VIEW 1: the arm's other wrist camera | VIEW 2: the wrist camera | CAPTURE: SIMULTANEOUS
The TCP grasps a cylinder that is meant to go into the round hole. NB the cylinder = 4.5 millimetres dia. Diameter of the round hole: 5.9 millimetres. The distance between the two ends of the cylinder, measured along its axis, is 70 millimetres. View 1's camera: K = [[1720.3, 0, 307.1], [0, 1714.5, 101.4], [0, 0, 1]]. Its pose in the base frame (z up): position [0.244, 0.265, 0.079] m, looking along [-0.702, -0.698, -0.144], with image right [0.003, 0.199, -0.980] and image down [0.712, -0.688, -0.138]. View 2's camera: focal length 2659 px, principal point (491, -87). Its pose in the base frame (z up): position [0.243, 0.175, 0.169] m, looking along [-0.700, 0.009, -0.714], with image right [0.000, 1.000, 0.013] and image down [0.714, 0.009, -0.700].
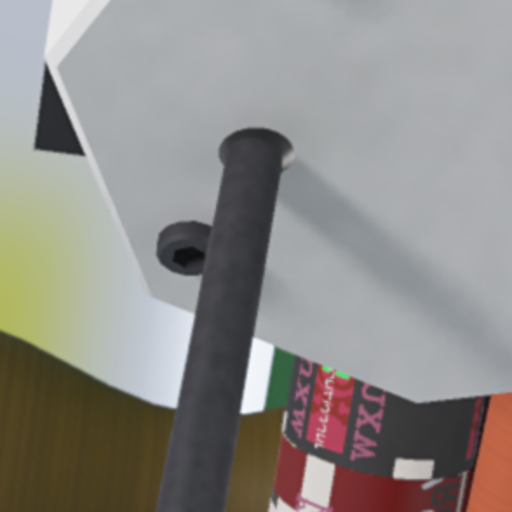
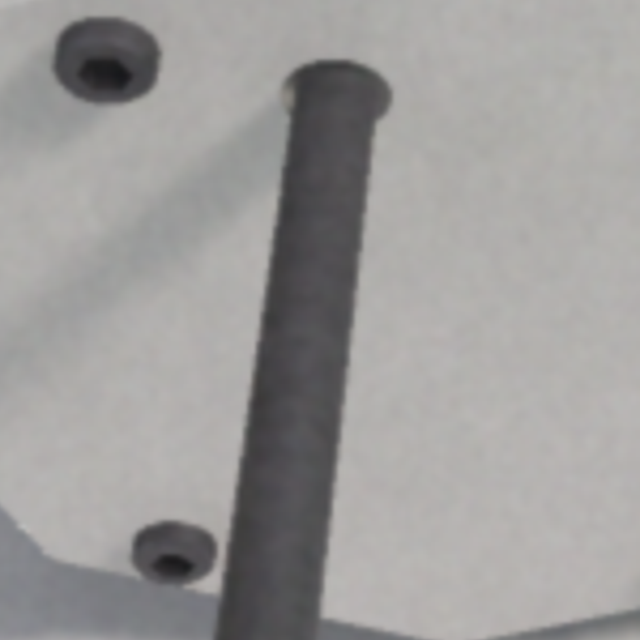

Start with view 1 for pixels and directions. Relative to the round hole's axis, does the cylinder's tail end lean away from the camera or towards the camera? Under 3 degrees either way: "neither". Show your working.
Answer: If it were straight, the cylinder would be seen about 47° from end-on
It's seen about 49° from end-on
Its tail end leans 49 - 47 = 2° away from the camera, so its leading end points towards the camera
Answer: neither
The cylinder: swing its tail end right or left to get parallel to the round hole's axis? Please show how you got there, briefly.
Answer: Leading end at (254, 157)
20 mm back along its center line: (216, 370)
If it were straight, that would be at (249, 368)
The difference has a component of 33.5 px left
At about 14.38 px/mm, that's 33.5 / 14.38 = 2.3 mm
Its tail end leans asin(2.3 / 20) = 7° that way, so its leading end points right
Answer: Right
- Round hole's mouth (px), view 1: (256, 153)
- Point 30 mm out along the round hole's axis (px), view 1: (248, 487)
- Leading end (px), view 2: (335, 100)
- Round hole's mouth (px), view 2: (336, 96)
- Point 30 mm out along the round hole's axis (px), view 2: (308, 609)
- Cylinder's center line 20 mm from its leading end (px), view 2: (297, 395)
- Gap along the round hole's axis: 0.4 mm
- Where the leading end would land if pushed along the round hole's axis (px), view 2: (335, 94)
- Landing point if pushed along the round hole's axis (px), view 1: (254, 153)
